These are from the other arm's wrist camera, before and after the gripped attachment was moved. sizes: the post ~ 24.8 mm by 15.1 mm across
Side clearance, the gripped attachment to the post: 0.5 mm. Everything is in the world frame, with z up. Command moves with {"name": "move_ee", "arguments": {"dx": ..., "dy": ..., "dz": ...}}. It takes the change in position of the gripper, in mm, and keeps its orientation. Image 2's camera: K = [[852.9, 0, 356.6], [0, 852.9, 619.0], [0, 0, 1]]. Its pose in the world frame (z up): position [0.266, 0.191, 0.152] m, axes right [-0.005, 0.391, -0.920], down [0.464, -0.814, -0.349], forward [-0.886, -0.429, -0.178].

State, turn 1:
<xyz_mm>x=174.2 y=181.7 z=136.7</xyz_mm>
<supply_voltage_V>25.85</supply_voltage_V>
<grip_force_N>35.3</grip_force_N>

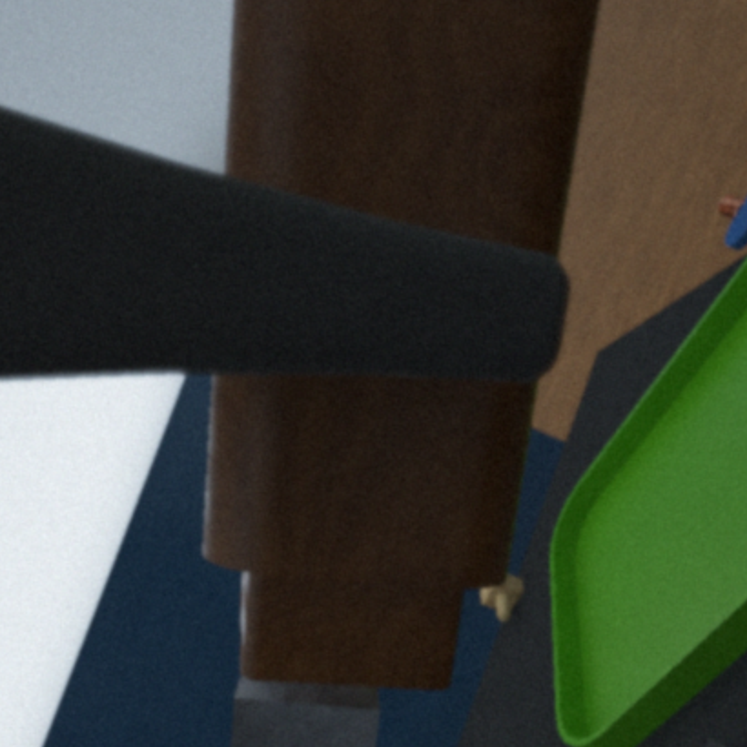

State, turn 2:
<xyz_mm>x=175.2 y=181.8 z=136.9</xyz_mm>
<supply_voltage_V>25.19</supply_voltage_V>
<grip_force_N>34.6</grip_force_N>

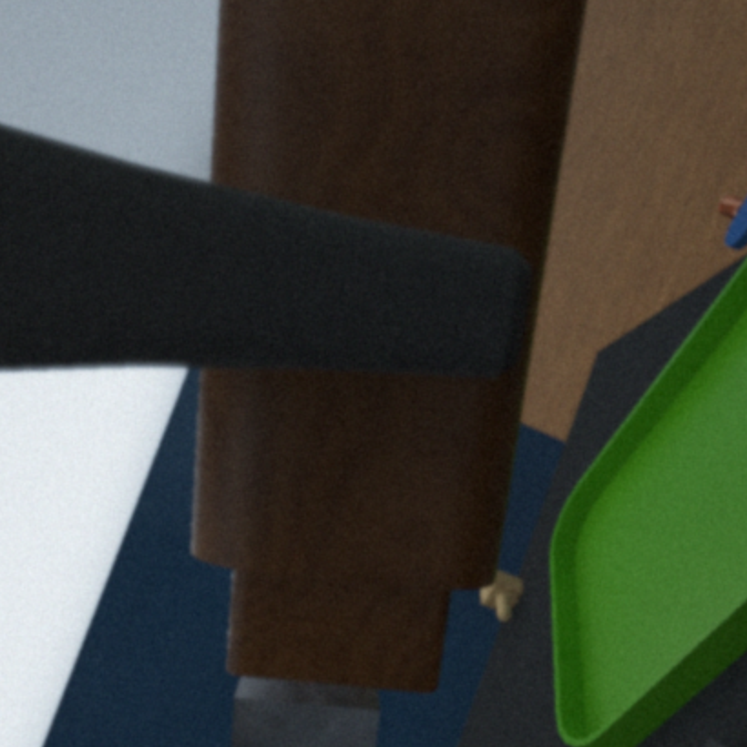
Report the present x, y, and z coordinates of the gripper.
x=175.2 y=181.8 z=136.9

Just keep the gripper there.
{"name": "move_ee", "arguments": {"dx": 0.0, "dy": 0.0, "dz": 0.0}}

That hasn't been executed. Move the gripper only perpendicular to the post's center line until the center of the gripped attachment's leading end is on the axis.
{"name": "move_ee", "arguments": {"dx": -0.1, "dy": -0.7, "dz": 2.1}}
